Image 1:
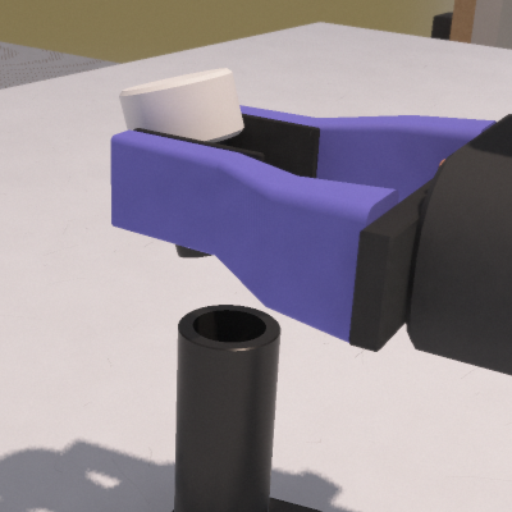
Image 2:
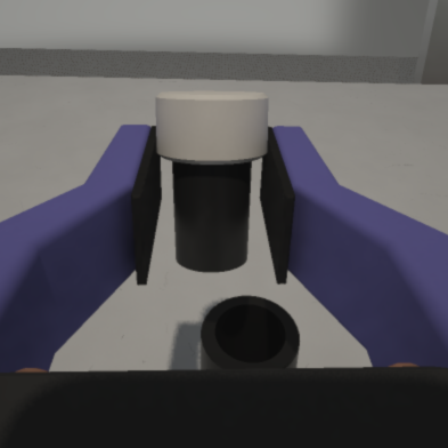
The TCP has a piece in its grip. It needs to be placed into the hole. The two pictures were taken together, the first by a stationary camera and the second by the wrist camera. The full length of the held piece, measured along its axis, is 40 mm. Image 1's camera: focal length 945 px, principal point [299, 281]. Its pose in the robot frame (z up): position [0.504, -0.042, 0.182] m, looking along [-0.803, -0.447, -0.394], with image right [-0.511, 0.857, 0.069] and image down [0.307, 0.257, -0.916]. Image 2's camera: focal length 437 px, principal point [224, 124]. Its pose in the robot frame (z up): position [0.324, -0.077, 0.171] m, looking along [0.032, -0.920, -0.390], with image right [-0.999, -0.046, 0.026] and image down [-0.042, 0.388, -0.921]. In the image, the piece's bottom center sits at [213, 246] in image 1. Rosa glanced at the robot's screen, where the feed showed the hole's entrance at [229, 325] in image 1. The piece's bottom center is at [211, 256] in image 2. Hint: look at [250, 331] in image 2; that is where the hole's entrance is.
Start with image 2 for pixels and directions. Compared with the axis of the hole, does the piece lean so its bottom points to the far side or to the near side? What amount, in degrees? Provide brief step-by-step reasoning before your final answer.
If it were straight, the piece would be seen about 50° from end-on
It's seen about 67° from end-on
Its rear end leans 67 - 50 = 17° to the far side, so its bottom points to the near side
Answer: 17° to the near side
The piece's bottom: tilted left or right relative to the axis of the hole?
Right
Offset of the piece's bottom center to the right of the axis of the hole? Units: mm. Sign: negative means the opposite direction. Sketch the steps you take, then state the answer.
Bottom at [211, 256], hole at [250, 331]
Gap along the axis ≈ 25.8 mm
Pushed straight in, it lands at [210, 333]
Its miss has a component of 39.7 px left
Scale that way ≈ 3.7 px/mm
Offset = 39.7 / 3.7 = 10.7 mm
Answer: -10.7
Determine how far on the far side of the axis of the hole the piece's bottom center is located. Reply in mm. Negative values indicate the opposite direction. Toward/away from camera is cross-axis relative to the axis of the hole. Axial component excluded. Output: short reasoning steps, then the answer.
Image 2: bottom at [211, 256], hole at [250, 331]
Image 1: bottom at [213, 246], hole at [229, 325]
Let g be the gap along the axis, d the offset away from image 2's camera, and s the offset to the right in image 2
s ≈ -10.7 mm
In image 2 it looks 15.6 mm out along the axis: 0.67 g + 0.74 d + 0.05 s = 15.6
In image 1 it looks -4.7 mm across the axis (right is positive): -0.83 d + 0.55 s = -4.7
Solving: g = 25.7 mm, d = -1.4 mm
Answer: -1.4
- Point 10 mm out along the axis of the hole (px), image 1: [231, 290]
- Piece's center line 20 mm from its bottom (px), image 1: [194, 165]
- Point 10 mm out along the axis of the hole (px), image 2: [252, 303]
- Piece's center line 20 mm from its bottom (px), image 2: [212, 176]
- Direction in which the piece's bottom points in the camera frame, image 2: [-0.01, 0.99, 0.11]
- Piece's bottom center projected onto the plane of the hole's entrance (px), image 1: [210, 342]
